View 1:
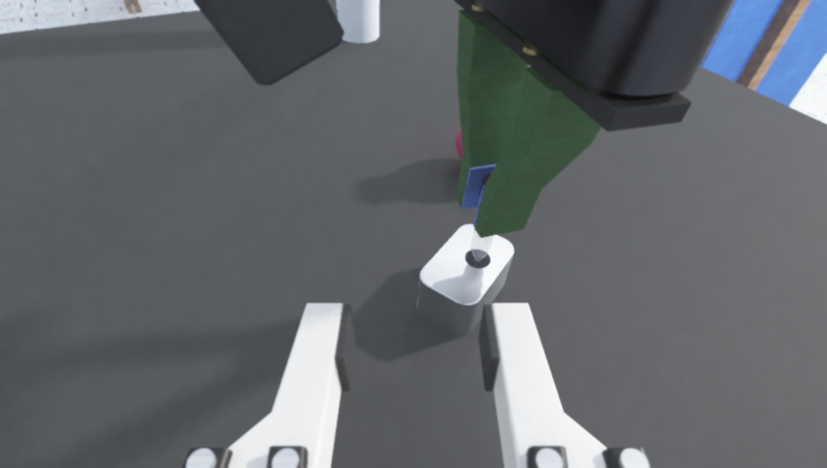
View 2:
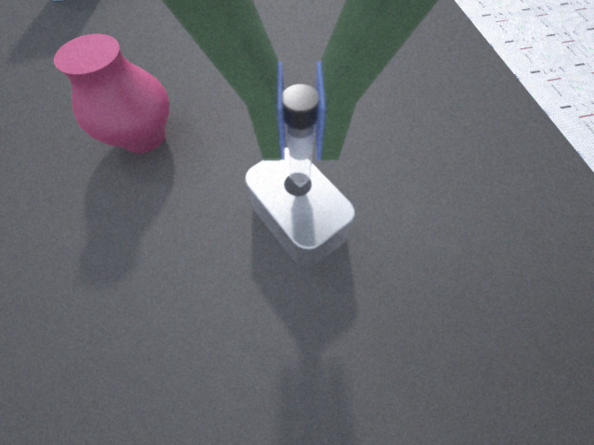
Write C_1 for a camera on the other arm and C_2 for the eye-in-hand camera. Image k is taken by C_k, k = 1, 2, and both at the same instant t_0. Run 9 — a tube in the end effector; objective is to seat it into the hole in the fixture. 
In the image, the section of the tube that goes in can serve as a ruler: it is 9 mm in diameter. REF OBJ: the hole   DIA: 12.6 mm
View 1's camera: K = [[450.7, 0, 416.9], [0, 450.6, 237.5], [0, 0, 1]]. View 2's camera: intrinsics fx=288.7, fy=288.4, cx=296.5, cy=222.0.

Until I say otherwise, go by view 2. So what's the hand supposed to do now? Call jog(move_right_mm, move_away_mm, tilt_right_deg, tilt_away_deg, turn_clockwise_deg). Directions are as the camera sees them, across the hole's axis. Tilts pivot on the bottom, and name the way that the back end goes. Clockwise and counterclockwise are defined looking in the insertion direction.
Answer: jog(-1.0, 0.6, 0, 0, 0)
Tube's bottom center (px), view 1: (477, 260)
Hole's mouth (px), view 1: (477, 258)
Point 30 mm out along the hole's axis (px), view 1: (488, 211)
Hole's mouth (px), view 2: (297, 184)
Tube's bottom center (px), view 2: (300, 185)
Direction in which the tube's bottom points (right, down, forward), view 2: [0.01, 0.43, 0.90]
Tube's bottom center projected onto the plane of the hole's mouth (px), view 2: (300, 185)
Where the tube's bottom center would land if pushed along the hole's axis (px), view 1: (477, 260)
